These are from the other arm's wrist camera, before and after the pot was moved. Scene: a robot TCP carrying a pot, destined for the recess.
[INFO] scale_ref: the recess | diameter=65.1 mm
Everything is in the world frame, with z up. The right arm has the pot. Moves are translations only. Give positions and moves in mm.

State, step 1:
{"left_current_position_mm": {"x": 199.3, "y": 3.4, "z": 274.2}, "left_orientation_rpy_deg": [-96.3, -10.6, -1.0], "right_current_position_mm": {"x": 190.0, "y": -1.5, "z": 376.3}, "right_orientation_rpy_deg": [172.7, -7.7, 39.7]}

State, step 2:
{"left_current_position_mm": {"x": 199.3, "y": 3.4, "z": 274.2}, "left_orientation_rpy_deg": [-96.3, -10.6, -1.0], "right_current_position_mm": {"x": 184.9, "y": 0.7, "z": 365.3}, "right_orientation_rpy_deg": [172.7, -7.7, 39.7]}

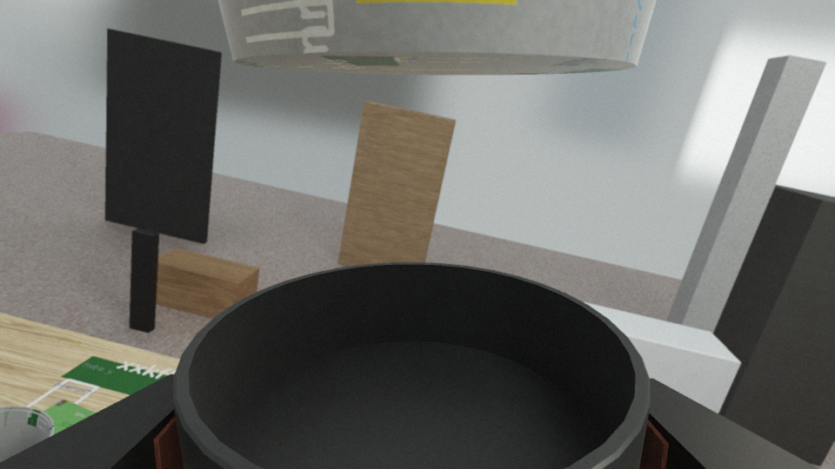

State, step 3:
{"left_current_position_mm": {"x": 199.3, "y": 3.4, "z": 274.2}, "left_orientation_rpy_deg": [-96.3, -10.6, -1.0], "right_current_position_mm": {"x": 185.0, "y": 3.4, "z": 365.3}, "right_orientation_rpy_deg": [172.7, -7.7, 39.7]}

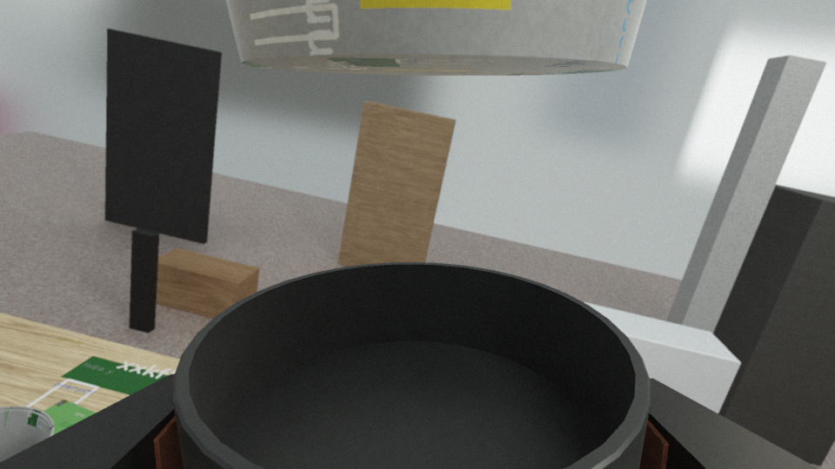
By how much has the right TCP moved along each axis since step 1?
{"x": -5.0, "y": 4.9, "z": -11.0}
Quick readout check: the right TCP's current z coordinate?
365.3 mm
